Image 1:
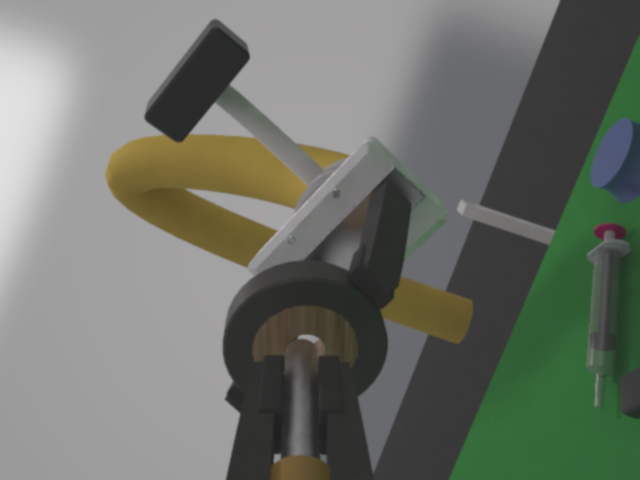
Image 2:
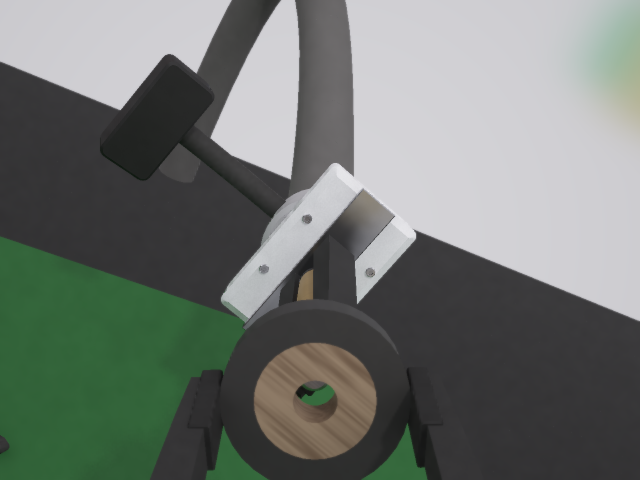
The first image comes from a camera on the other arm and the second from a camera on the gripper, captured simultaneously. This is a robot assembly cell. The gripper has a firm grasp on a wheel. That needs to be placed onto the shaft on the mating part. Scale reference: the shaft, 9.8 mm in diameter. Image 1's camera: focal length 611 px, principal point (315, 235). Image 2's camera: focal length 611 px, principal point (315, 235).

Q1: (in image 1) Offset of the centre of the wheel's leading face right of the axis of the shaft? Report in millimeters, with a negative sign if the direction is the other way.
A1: 1.4

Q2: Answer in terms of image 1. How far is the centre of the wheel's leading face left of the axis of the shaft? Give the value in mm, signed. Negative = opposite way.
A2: -1.4

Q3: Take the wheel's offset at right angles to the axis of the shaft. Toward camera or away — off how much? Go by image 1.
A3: 1.5 mm away from the camera.

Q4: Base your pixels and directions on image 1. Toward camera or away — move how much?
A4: 1.5 mm toward the camera.

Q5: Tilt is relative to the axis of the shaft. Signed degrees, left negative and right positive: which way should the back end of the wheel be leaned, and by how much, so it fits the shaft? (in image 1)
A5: +2°

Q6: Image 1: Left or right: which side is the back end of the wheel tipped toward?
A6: Left

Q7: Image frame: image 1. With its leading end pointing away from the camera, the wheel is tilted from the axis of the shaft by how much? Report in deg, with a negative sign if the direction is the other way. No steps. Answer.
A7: 1

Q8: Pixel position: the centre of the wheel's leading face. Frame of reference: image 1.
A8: (305, 351)

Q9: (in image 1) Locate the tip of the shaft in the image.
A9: (301, 349)

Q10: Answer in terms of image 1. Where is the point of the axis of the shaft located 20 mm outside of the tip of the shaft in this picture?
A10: (301, 315)

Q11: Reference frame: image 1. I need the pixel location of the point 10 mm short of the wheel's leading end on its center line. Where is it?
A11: (304, 333)

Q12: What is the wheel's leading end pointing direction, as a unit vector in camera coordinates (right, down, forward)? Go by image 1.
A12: [0.05, 0.43, -0.90]

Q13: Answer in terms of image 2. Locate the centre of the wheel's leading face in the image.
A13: (315, 385)

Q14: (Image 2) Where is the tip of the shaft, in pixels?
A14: (314, 377)

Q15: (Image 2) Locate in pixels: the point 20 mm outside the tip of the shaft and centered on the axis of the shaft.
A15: (313, 408)

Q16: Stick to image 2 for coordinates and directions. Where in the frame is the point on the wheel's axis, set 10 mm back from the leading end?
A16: (315, 399)

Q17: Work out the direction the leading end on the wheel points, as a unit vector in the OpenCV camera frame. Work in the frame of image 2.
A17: [-0.01, -0.14, 0.99]

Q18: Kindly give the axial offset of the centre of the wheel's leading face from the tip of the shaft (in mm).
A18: 1.2

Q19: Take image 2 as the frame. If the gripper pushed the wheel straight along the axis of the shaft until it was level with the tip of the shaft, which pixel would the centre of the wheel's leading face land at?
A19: (315, 383)

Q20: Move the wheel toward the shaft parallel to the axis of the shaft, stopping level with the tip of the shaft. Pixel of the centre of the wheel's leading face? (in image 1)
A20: (305, 353)

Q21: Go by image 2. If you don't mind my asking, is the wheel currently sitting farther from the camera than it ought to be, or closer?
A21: farther

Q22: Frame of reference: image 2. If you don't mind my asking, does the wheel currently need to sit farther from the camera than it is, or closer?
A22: closer
